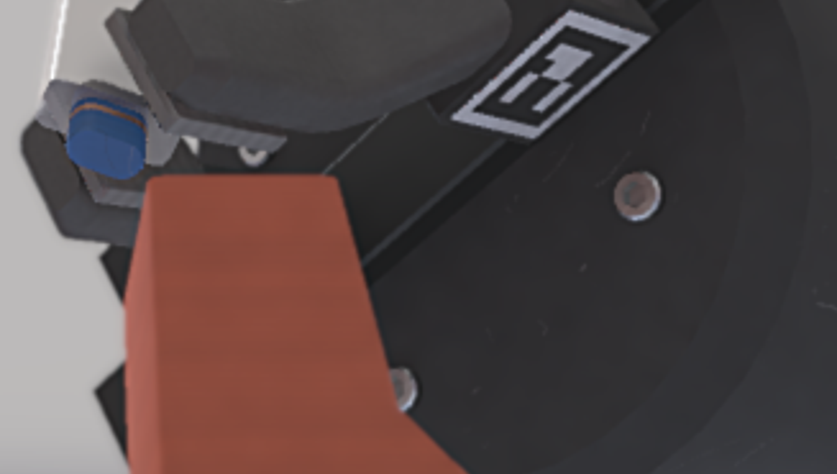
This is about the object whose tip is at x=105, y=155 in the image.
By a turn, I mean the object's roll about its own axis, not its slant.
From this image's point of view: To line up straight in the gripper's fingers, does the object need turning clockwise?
yes

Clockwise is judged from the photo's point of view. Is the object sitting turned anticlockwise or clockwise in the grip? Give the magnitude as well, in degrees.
16.0 deg anticlockwise

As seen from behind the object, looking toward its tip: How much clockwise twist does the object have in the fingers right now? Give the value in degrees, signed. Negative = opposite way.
16.0
